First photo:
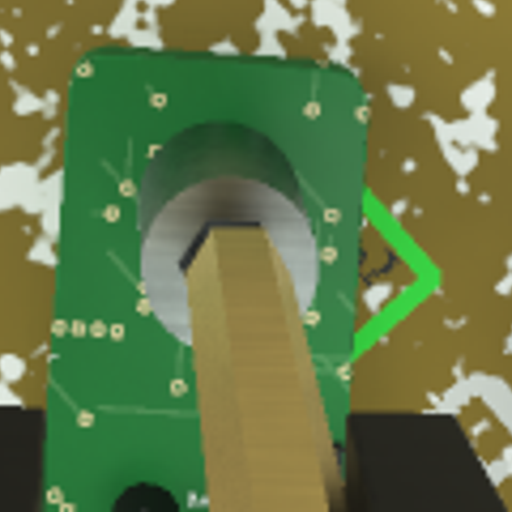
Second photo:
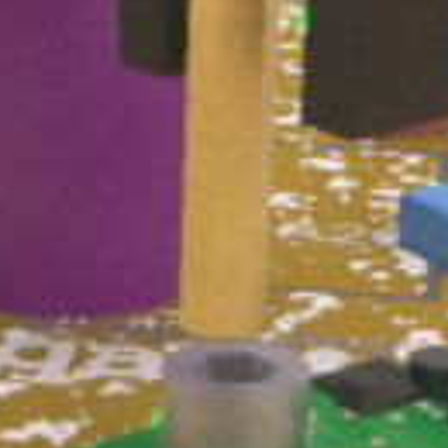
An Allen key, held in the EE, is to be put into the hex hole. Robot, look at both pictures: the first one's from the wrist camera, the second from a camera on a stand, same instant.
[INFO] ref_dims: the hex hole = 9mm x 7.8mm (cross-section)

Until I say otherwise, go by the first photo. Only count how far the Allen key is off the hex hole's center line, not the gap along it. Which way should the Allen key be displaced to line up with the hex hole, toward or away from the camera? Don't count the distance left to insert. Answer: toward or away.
away
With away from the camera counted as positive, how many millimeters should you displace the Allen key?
2 mm
